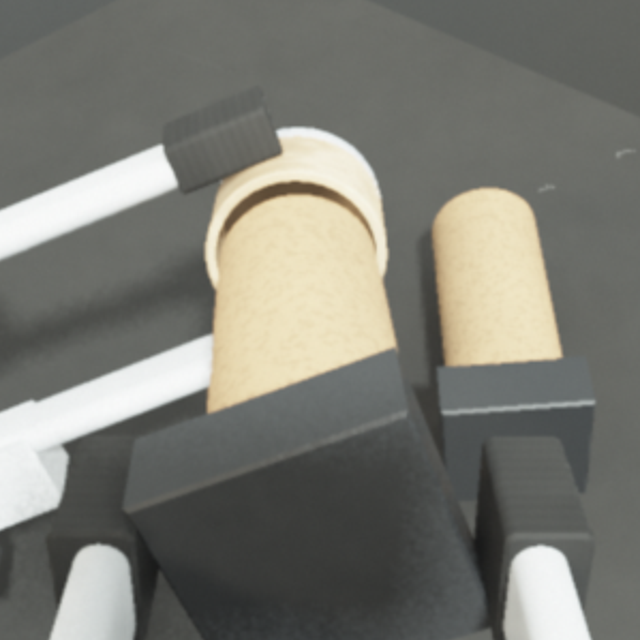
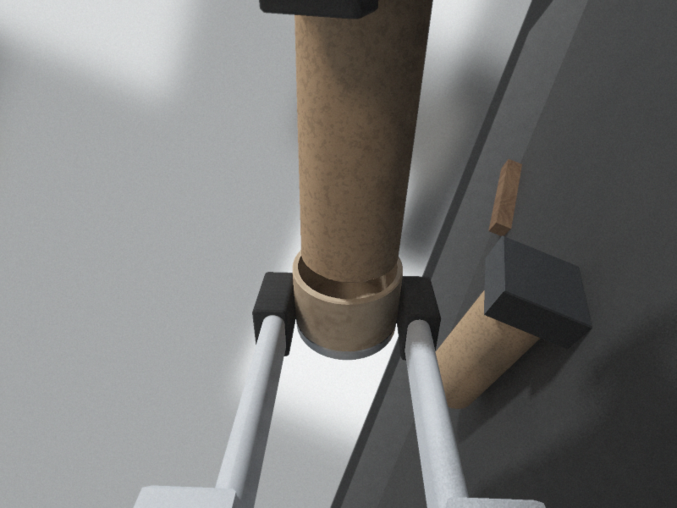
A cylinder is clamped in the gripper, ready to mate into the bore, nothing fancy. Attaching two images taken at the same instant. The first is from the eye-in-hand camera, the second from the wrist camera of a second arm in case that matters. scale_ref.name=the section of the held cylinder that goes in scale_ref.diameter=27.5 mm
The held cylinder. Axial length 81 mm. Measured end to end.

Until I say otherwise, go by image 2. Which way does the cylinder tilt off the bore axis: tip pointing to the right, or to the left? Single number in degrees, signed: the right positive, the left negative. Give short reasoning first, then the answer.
Tip at (349, 255)
50 mm back along its center line: (359, 69)
If it were straight, that would be at (355, 71)
The difference has a component of 4.3 px to the right
At about 4.64 px/mm, that's 4.3 / 4.64 = 0.9 mm
Its back end leans asin(0.9 / 50) = 1° that way, so its tip points to the left
Answer: -1
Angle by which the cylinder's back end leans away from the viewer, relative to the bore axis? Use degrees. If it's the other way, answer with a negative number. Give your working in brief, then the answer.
Tip at (349, 255)
50 mm back along its center line: (359, 69)
If it were straight, that would be at (355, 71)
The difference has a component of 2.7 px away from the viewer
At about 1.27 px/mm, that's 2.7 / 1.27 = 2.1 mm
Its back end leans asin(2.1 / 50) = 2° that way, so its tip points toward the viewer
Answer: 2
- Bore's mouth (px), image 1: (296, 257)
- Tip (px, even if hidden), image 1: (297, 266)
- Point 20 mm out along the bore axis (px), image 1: (293, 308)
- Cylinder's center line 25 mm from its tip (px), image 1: (302, 334)
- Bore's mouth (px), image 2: (347, 264)
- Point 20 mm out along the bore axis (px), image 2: (349, 205)
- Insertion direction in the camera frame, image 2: [-0.01, 0.79, 0.61]
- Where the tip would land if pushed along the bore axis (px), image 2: (349, 264)
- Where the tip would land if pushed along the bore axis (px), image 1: (298, 258)
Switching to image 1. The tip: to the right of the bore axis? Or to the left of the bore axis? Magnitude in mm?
0.4 mm right
